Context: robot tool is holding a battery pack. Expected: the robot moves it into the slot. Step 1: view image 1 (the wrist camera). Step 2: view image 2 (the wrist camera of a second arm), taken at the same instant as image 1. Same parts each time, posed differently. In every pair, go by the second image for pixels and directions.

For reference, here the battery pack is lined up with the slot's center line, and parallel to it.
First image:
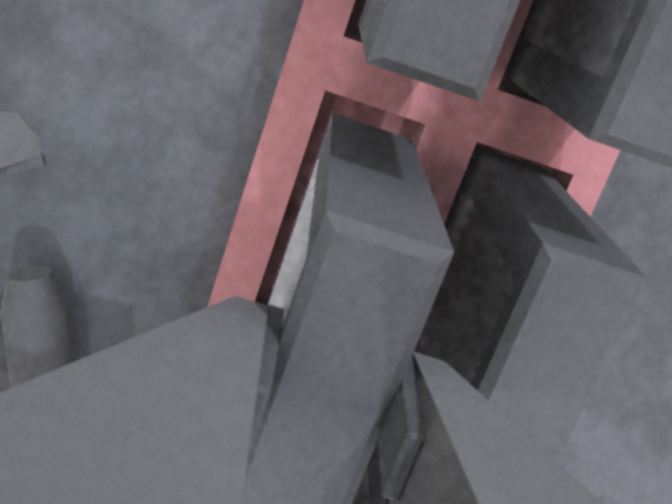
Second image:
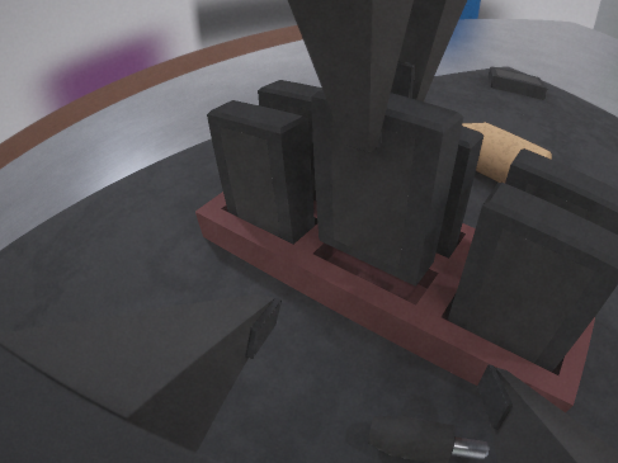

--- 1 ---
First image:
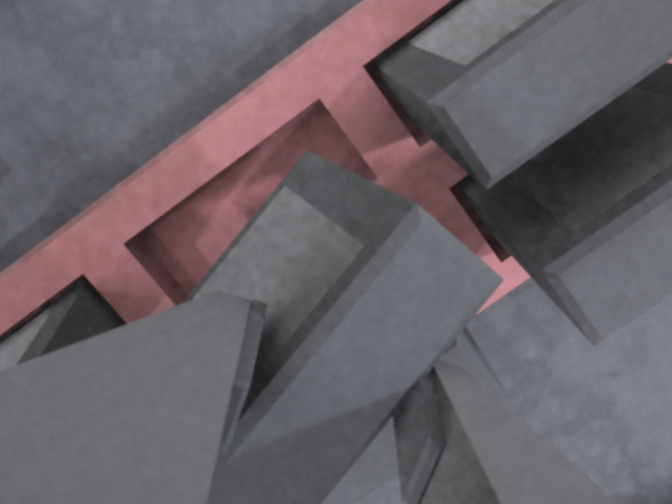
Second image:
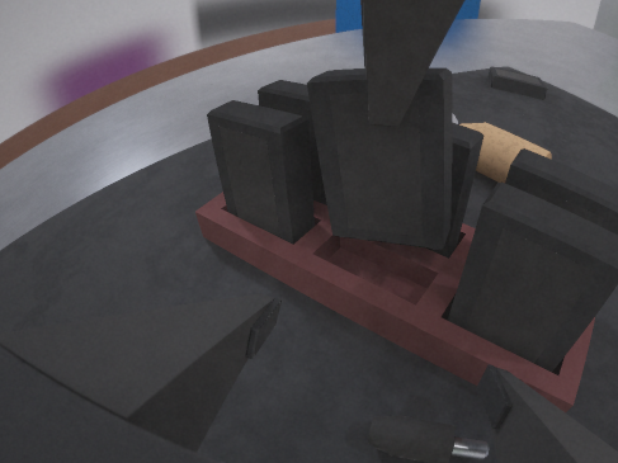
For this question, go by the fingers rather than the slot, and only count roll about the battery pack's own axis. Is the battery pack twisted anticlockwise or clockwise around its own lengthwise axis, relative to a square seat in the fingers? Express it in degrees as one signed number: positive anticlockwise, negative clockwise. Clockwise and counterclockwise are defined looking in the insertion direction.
-22
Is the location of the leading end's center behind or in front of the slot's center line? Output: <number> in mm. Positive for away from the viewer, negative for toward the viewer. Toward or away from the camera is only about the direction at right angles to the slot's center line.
4.4
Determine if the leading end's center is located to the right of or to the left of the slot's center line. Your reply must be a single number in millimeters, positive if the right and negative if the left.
5.0
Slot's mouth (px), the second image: (374, 263)
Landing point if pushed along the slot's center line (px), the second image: (389, 255)

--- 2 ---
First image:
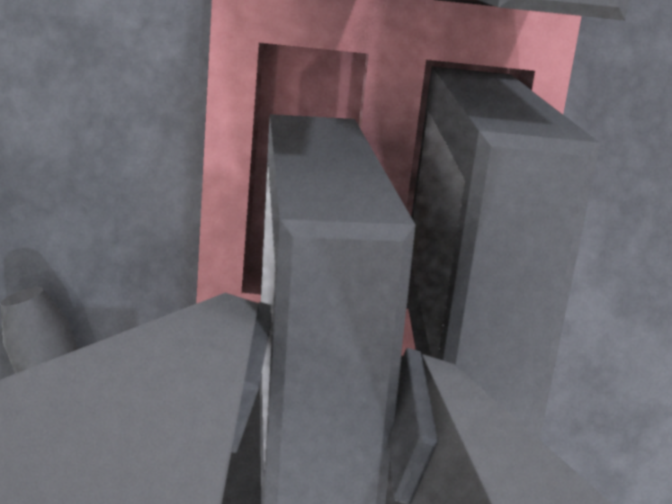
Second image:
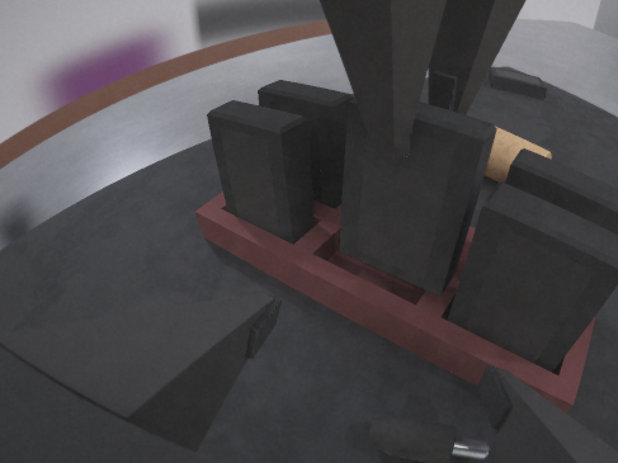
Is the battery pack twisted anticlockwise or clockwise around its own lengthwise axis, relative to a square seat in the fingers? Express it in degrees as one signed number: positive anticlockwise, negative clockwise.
15
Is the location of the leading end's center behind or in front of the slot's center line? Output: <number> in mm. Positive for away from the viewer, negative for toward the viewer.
-2.5
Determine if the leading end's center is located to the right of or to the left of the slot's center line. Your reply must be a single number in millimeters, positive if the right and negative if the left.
7.5
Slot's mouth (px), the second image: (374, 263)
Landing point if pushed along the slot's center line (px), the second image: (395, 270)

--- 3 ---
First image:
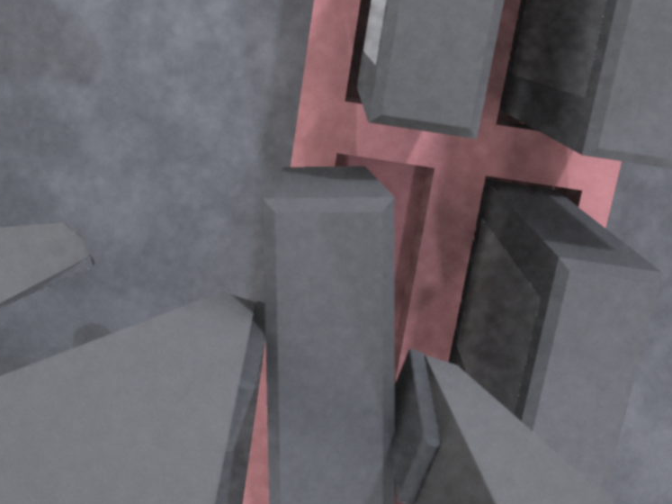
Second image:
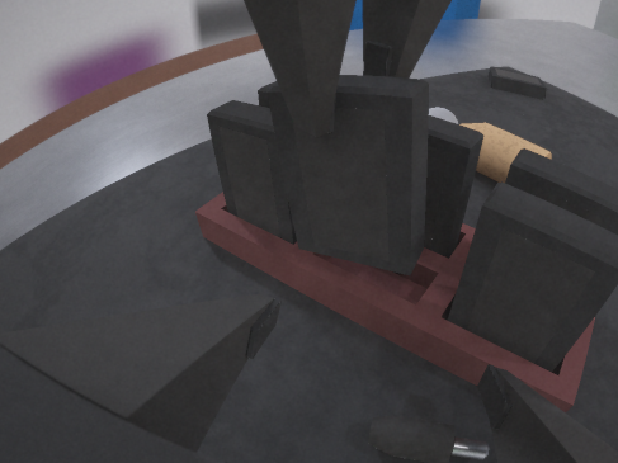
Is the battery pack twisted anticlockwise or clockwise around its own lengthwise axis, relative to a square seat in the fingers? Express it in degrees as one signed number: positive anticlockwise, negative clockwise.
19
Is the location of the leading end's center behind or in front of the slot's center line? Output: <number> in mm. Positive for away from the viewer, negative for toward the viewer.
-5.7
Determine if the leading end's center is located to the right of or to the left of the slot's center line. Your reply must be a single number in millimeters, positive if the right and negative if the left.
-4.8
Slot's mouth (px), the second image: (374, 263)
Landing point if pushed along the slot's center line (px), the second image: (359, 274)
